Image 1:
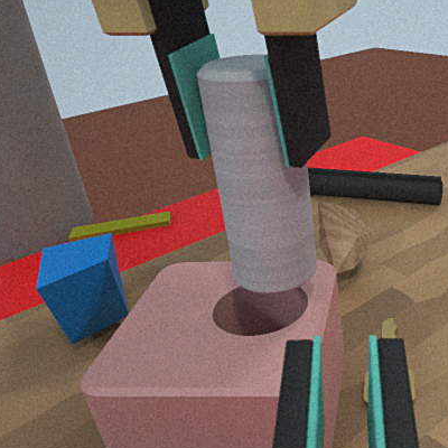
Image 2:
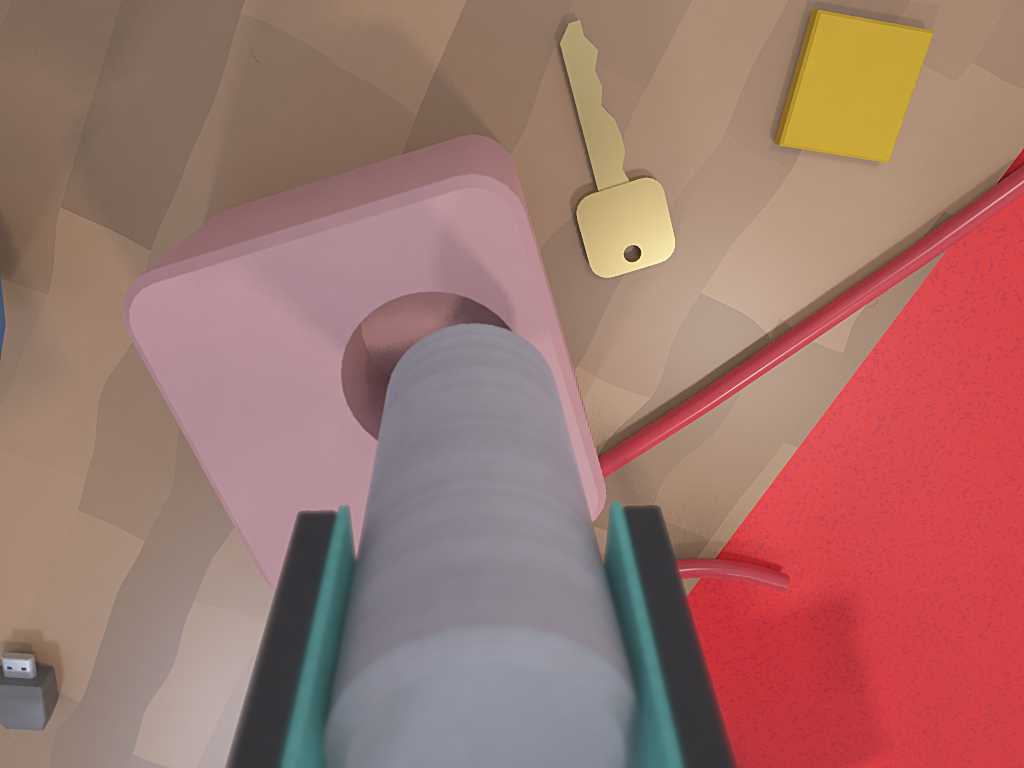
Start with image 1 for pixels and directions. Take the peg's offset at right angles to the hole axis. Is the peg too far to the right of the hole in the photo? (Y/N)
Y
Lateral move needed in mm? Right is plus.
-7.2 mm
